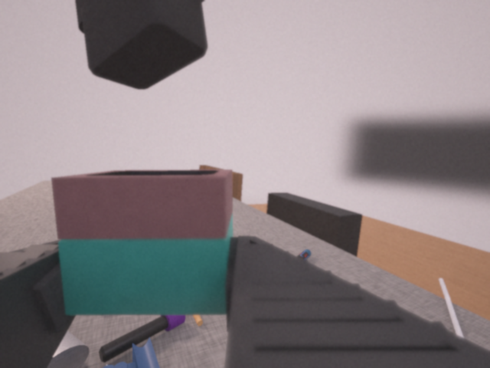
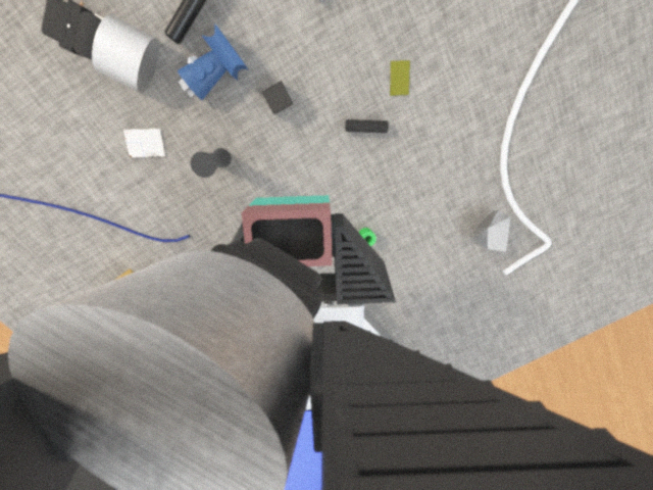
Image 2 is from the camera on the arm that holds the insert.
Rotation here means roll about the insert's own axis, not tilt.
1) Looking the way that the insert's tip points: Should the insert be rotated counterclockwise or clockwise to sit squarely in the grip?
counterclockwise
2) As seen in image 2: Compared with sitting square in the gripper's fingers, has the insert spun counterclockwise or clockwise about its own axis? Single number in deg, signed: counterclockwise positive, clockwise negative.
-32.2
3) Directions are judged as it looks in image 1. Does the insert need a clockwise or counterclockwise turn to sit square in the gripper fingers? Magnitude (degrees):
32.2° clockwise
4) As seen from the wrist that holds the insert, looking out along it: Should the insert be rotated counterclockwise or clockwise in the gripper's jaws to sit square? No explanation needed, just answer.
counterclockwise
